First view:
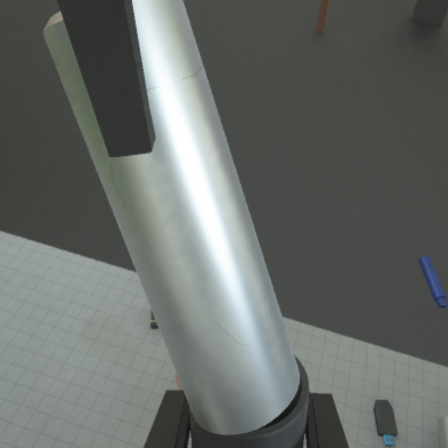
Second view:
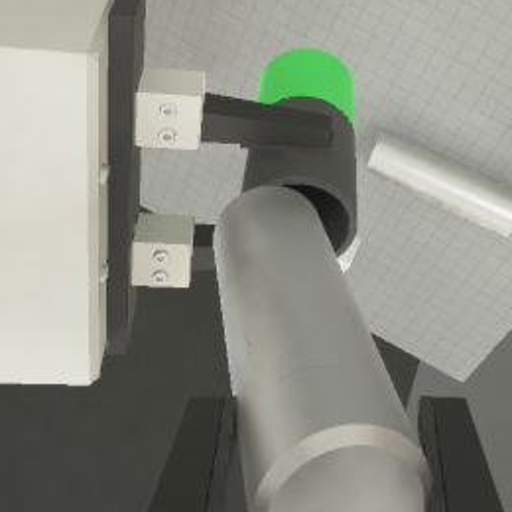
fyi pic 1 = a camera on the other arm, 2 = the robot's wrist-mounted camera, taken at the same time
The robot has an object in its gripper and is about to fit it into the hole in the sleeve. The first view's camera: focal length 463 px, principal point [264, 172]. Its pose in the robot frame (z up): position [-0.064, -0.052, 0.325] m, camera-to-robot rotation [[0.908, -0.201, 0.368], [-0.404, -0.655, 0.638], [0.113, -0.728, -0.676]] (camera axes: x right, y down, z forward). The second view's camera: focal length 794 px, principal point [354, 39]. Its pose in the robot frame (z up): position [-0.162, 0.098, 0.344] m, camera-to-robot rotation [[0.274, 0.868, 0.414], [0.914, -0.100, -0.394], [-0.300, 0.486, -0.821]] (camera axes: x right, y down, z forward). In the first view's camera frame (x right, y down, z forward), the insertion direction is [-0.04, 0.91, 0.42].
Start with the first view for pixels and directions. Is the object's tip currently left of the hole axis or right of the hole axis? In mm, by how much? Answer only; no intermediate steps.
0 mm
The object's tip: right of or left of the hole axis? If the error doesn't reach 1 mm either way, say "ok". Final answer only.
ok
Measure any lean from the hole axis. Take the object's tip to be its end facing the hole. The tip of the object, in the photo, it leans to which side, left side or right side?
right
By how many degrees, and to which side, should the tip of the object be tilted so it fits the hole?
18.0° to the left
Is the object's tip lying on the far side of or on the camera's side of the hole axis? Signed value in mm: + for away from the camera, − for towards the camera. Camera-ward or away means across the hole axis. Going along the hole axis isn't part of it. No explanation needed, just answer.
-8
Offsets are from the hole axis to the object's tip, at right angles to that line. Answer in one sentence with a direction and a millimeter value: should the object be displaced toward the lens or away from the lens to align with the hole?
It should be displaced 8 mm away from the lens.
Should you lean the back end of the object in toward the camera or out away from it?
toward
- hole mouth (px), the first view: [249, 381]
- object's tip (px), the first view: [247, 394]
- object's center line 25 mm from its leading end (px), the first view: [218, 311]
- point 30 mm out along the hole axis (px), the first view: [252, 294]
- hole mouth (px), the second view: [297, 225]
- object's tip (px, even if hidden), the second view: [267, 233]
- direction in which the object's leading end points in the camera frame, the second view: [-0.23, -0.20, 0.95]
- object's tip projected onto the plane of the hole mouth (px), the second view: [268, 221]
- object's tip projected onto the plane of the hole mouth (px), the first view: [247, 406]
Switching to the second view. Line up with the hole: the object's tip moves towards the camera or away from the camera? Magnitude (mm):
away, 1 mm
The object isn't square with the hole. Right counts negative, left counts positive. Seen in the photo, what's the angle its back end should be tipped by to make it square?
10.3°
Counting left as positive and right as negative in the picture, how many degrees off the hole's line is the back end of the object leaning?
-10.3°
